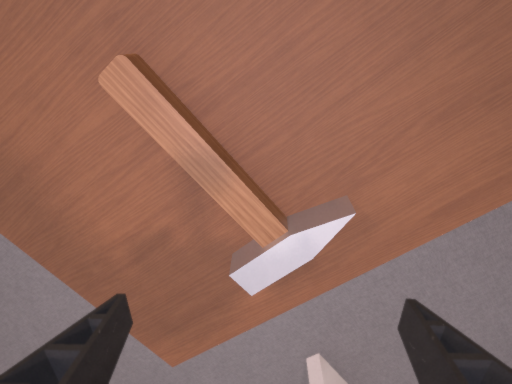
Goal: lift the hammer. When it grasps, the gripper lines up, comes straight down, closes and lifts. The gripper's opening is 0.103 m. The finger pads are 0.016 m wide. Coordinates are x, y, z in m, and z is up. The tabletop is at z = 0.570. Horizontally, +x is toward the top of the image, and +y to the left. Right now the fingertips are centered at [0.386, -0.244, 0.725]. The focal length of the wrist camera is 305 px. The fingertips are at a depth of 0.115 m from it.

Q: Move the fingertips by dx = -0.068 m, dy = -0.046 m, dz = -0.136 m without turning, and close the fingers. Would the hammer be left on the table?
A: Yes.

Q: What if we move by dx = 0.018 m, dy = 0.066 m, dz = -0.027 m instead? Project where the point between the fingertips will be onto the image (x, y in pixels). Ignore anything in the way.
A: [114, 230]

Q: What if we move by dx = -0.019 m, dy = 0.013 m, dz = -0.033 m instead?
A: [238, 286]

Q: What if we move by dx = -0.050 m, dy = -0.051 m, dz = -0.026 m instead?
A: [360, 343]

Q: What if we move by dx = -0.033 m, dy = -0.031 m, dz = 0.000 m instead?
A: [336, 368]

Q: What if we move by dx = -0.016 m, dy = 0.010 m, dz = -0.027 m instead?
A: [243, 290]

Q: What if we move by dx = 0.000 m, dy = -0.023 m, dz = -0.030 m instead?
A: [312, 261]

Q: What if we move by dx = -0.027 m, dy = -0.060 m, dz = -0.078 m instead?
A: [358, 248]

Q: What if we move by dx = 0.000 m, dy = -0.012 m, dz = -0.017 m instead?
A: [292, 280]
